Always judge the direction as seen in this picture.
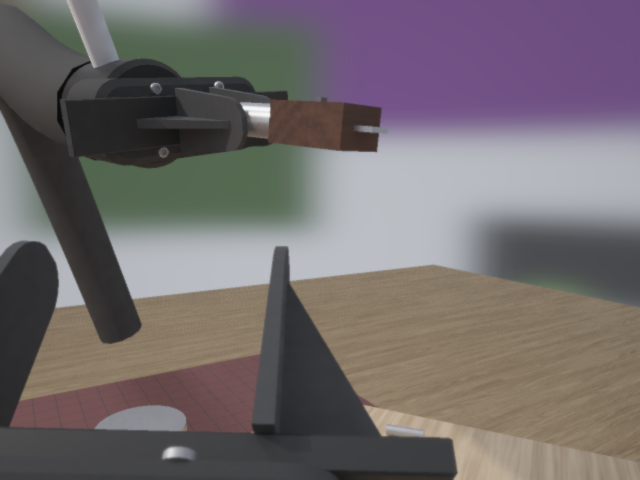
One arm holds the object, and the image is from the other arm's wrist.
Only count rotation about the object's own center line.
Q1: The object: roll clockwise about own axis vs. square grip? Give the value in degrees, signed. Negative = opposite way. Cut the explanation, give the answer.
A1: 8
